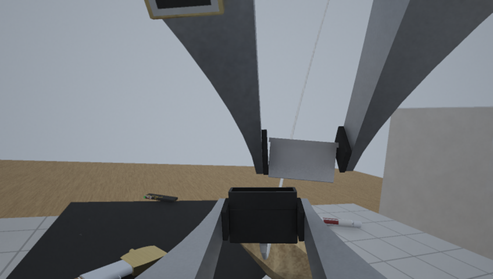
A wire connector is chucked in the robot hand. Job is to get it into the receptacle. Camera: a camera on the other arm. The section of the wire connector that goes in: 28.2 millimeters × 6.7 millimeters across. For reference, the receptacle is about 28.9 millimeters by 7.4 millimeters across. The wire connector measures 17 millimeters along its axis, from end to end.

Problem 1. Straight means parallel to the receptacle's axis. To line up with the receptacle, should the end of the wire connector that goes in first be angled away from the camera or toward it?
away
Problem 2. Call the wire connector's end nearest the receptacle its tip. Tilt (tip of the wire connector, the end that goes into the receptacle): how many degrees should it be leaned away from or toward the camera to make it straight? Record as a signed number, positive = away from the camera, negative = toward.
2°
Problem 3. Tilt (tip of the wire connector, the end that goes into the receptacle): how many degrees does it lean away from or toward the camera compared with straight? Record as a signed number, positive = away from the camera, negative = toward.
-2°
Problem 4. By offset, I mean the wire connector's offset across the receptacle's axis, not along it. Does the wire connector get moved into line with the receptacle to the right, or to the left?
left
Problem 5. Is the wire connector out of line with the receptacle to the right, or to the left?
right
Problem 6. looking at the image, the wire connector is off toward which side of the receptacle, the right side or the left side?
the right side
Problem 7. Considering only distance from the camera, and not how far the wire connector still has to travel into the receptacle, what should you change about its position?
Move it farther from the camera
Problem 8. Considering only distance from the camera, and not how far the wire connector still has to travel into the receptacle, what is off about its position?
It is too close to the camera
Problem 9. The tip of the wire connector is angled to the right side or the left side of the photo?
It is angled to the left side.
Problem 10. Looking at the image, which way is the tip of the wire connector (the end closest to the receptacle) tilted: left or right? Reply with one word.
left
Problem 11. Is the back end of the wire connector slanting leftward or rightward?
It slants rightward.
